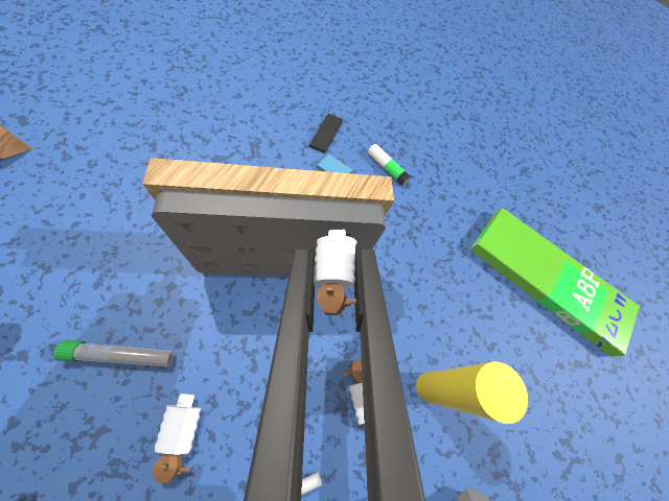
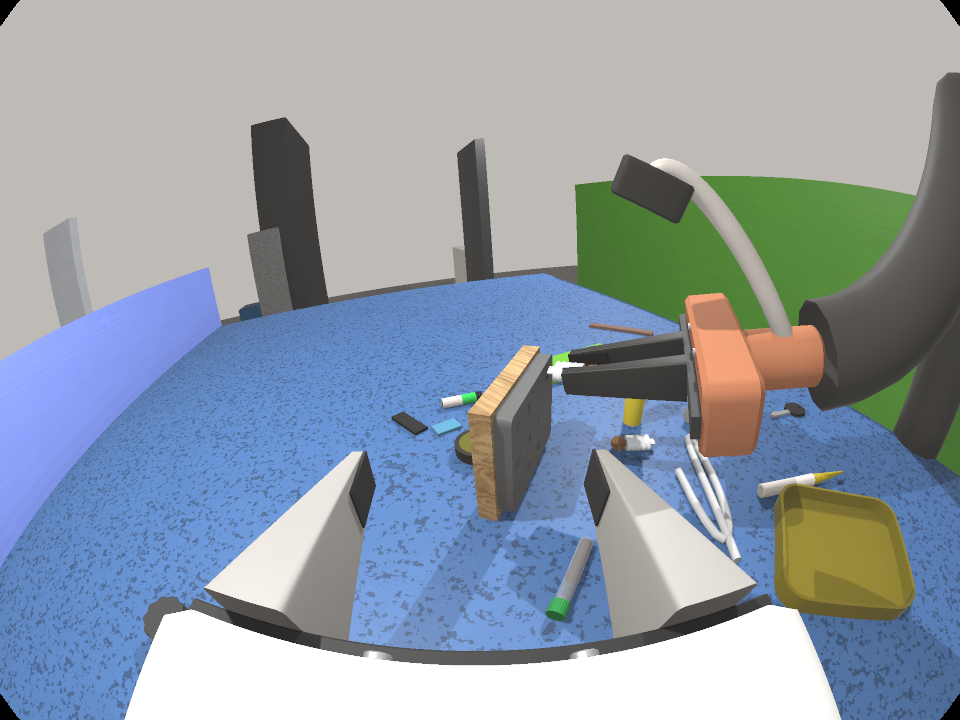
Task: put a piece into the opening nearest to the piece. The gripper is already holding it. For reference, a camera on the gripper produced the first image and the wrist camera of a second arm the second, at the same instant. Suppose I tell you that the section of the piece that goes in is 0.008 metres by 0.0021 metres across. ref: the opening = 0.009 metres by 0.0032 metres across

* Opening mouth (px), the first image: [341, 234]
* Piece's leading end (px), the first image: [337, 230]
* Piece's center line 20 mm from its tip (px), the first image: [334, 269]
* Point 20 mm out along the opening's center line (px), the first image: [343, 273]
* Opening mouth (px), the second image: [546, 377]
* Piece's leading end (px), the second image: [548, 370]
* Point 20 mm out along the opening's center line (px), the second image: [572, 380]
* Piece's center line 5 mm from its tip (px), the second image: [554, 371]
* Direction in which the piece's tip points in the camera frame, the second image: [-0.86, -0.06, 0.50]
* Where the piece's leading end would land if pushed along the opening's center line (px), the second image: [545, 370]
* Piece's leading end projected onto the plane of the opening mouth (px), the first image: [337, 226]

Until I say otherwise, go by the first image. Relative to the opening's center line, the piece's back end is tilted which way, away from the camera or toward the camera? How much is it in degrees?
5° toward

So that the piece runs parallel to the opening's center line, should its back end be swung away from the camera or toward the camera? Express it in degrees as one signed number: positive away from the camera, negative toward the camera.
5

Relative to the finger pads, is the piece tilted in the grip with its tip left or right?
Right

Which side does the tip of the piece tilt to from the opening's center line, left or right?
Right

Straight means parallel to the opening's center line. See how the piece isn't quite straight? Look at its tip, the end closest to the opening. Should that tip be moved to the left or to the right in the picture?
Left

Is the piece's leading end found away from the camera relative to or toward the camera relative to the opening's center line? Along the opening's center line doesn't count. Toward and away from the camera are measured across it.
Toward

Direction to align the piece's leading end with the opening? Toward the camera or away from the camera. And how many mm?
8.4 mm away

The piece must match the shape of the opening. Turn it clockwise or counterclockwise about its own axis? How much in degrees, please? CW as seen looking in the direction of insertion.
Hard to tell from this view: somewhere between 42° clockwise and 14° clockwise. I'd look again from closer, or from another side.
